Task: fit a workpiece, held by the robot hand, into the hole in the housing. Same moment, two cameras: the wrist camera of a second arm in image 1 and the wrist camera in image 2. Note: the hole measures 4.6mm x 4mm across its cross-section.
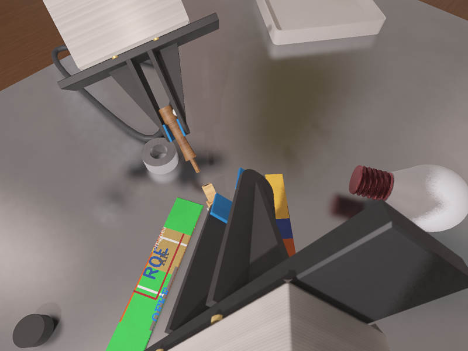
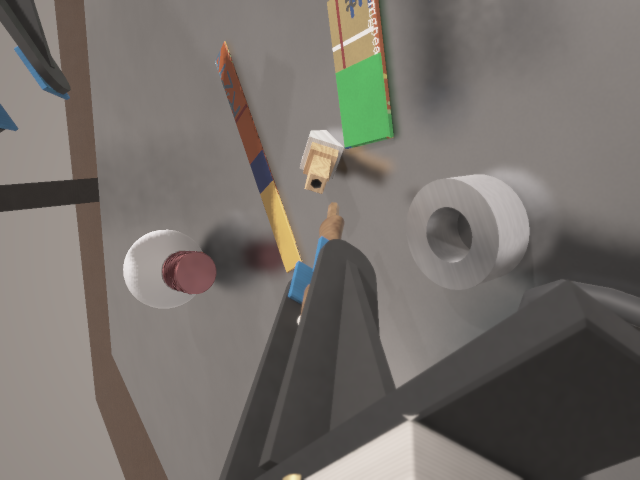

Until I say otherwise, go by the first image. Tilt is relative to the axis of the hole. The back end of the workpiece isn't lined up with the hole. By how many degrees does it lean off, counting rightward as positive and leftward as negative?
-2°
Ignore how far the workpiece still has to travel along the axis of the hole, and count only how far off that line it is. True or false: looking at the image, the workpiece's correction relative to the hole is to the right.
True
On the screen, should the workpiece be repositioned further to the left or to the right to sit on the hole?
It should be repositioned further to the right.
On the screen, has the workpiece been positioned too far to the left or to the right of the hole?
It has been positioned too far to the left.
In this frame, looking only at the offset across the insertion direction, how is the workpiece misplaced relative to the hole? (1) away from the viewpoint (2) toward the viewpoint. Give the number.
1
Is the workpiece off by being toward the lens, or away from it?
Away from the lens, 8 mm.
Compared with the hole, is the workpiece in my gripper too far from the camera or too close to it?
It's too far from the camera.
